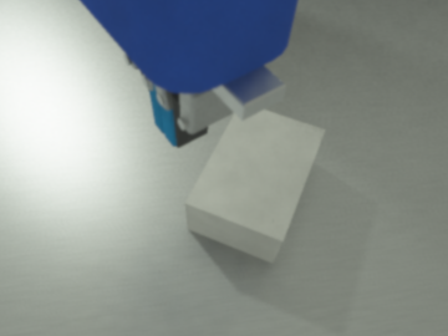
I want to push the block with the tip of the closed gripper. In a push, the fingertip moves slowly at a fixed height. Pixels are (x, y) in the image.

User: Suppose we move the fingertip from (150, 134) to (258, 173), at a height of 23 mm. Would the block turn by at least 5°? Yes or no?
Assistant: No
